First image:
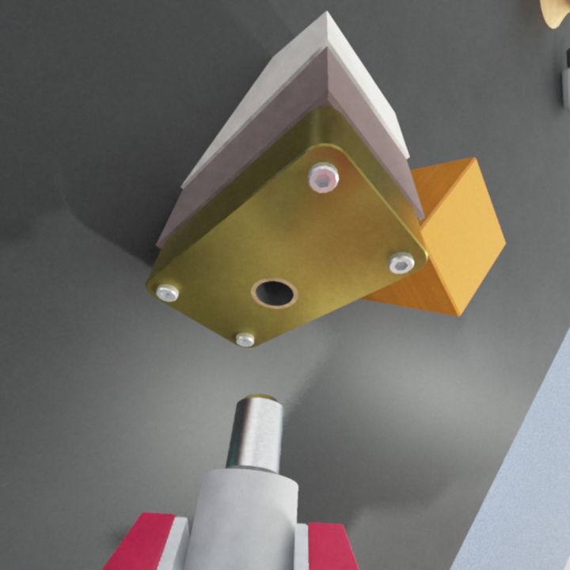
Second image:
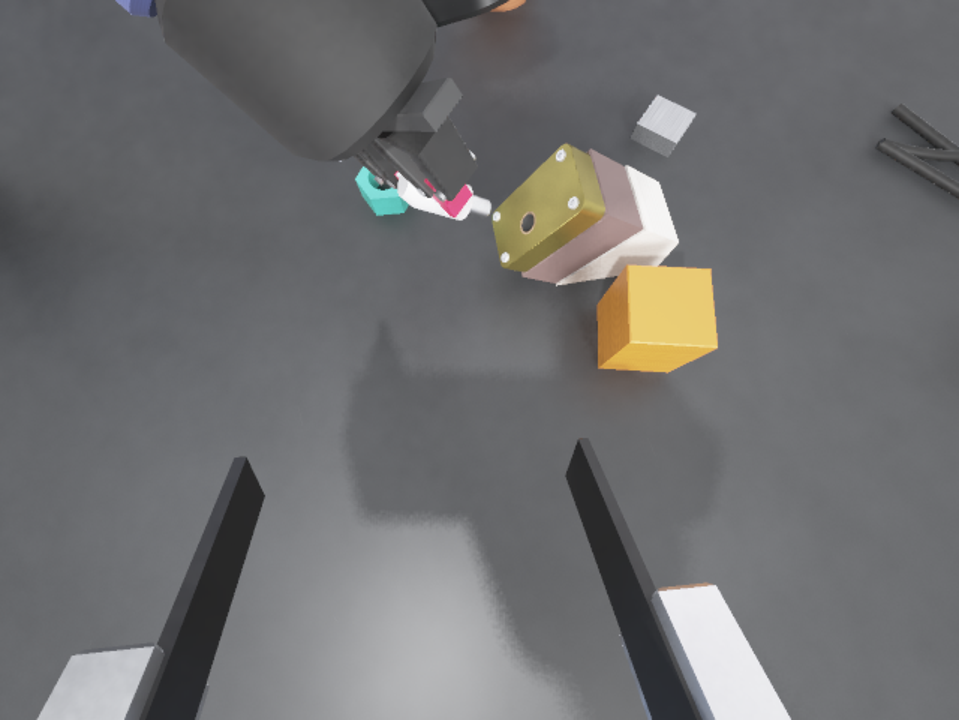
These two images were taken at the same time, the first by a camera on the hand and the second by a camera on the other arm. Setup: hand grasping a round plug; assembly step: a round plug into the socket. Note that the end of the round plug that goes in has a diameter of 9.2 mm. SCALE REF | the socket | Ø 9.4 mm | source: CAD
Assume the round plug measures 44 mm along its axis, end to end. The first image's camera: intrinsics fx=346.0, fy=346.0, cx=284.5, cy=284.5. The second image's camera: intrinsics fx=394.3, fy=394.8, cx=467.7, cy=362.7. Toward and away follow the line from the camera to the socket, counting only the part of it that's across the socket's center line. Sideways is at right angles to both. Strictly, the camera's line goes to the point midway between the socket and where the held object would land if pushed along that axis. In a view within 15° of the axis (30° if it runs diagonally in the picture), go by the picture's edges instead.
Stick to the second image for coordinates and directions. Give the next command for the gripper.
It's lined up and straight, so push it straight in.
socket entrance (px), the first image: (274, 293)
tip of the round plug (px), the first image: (261, 401)
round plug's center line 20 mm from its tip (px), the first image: (245, 525)
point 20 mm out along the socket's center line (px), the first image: (265, 367)
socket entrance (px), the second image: (527, 222)
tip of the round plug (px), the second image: (486, 210)
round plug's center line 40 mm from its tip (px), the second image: (412, 186)
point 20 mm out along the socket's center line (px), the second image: (498, 213)
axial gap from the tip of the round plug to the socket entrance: 27 mm
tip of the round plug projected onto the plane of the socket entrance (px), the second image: (527, 222)
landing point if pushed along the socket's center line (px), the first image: (274, 294)
